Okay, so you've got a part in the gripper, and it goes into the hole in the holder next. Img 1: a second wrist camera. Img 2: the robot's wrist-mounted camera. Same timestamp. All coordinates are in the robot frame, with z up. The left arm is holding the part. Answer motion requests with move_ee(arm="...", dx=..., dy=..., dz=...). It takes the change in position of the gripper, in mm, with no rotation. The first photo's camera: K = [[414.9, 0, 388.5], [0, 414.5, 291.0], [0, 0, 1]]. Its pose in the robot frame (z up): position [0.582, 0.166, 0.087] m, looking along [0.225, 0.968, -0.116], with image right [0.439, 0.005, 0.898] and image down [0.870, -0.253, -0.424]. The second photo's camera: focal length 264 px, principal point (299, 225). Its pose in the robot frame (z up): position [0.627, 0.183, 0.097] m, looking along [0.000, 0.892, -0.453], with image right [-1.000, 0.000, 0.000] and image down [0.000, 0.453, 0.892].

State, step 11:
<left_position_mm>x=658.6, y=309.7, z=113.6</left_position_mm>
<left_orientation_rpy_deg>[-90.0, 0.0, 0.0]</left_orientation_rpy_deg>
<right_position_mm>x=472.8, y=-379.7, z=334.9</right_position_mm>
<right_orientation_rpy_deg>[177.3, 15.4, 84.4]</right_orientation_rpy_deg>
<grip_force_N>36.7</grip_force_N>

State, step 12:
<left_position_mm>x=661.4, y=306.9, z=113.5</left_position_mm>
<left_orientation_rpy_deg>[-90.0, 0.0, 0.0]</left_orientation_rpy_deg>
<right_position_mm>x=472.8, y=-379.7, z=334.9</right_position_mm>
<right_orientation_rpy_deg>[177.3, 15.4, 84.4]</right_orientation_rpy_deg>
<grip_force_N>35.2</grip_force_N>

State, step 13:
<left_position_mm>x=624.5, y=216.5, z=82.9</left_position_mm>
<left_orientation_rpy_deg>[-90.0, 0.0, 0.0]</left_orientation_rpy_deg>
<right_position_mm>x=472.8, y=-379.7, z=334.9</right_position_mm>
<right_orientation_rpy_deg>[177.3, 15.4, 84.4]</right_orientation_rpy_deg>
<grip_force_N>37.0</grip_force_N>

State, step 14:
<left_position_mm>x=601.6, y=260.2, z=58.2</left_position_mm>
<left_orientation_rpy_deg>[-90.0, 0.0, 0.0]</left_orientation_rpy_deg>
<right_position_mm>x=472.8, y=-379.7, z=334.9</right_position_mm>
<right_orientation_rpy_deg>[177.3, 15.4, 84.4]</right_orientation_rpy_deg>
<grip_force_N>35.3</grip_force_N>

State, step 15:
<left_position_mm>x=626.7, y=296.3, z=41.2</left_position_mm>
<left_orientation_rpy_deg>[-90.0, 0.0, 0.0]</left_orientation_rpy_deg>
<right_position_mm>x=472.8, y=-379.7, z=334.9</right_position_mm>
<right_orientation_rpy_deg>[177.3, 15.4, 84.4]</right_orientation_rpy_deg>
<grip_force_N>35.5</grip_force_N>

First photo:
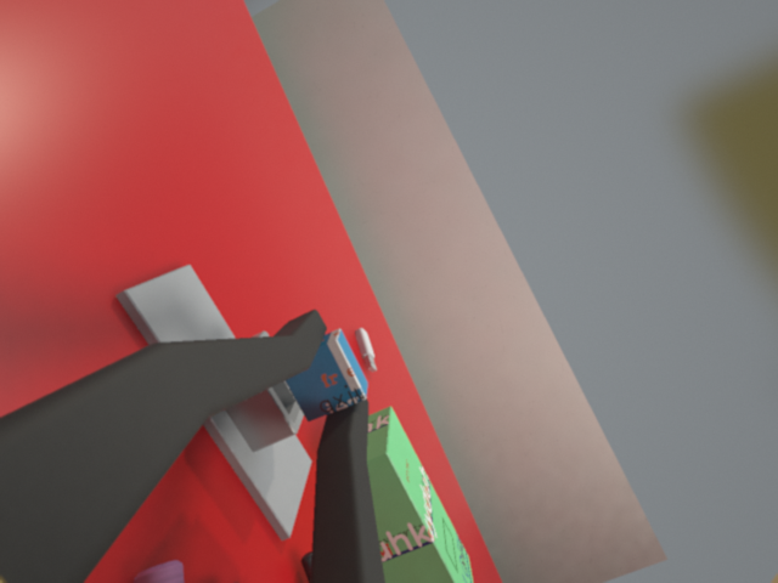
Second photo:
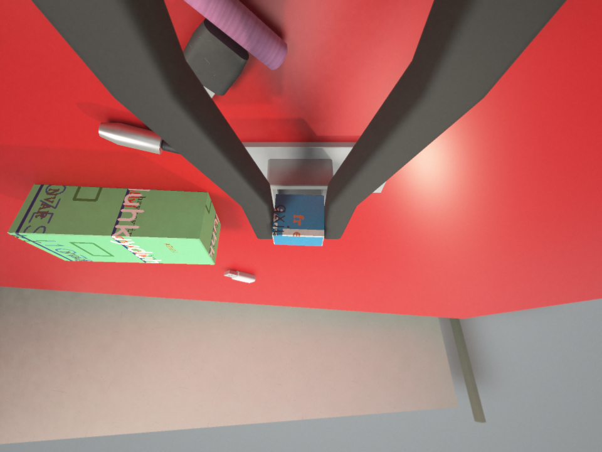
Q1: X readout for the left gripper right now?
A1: 626.7
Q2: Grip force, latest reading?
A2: 35.5 N
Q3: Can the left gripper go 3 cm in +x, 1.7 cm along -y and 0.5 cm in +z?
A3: move_ee(arm="left", dx=30.0, dy=-17.0, dz=5.0)
